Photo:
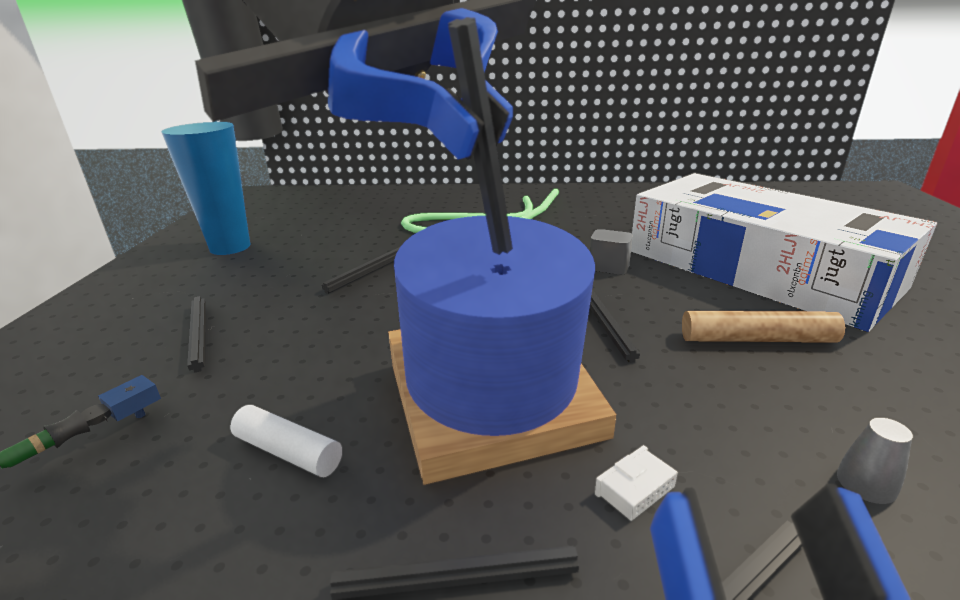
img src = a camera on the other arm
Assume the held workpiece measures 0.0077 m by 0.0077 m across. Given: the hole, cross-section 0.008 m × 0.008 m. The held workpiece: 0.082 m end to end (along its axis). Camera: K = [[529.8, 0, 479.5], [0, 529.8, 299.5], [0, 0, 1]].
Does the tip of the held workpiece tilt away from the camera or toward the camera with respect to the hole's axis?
away
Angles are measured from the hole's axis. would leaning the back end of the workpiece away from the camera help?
yes
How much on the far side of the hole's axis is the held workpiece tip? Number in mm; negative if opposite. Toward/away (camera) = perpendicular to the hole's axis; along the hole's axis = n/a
-1.2
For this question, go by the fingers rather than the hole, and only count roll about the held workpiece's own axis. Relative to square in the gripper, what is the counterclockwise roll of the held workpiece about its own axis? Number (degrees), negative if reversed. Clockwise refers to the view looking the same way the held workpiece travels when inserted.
2.5
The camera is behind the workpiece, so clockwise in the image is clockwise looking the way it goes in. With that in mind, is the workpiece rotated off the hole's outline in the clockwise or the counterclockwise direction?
It's rotated off in the counterclockwise direction.
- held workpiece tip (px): x=502, y=248
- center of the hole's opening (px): x=500, y=269
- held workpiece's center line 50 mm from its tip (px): x=480, y=127
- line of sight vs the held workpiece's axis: 52.1 degrees
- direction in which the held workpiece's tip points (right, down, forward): [0.17, 0.71, 0.68]
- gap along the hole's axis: 10.4 mm
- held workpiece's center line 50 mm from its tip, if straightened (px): x=506, y=116
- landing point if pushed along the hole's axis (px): x=501, y=271
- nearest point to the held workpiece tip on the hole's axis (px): x=501, y=246
